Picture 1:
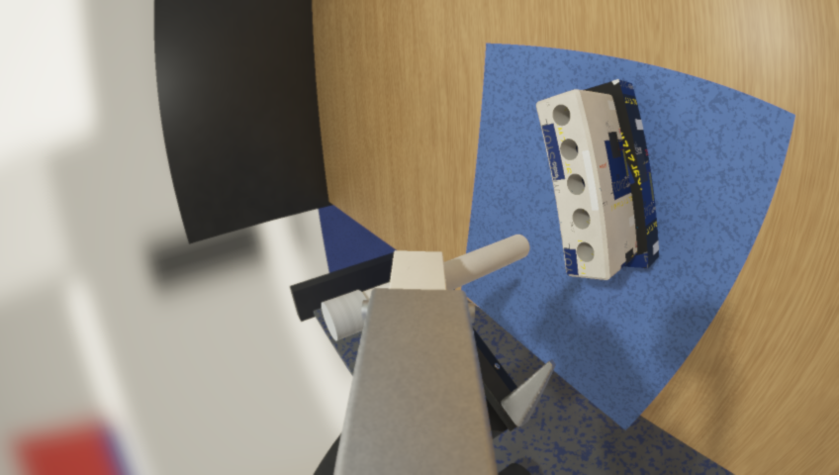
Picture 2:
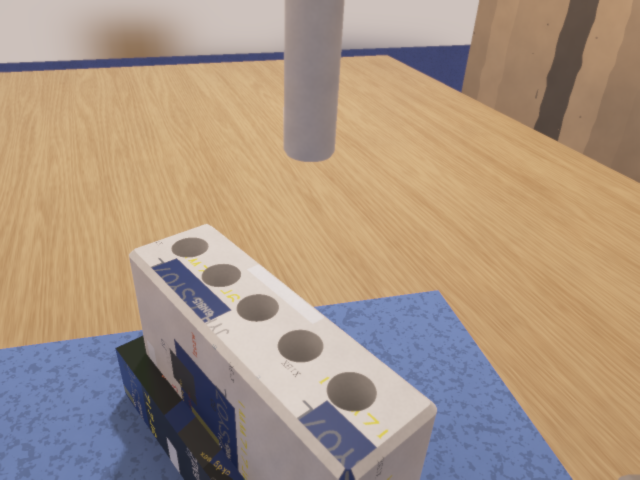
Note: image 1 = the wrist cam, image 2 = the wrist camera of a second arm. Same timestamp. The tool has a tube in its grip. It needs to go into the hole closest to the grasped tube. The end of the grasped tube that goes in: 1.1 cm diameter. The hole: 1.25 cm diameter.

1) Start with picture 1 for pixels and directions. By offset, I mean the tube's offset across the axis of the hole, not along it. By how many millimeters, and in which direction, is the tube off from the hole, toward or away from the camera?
0.7 mm toward the camera

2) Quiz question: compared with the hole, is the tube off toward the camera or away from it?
Toward it

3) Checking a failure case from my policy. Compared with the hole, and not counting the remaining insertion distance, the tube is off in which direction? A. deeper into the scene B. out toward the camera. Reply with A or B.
B
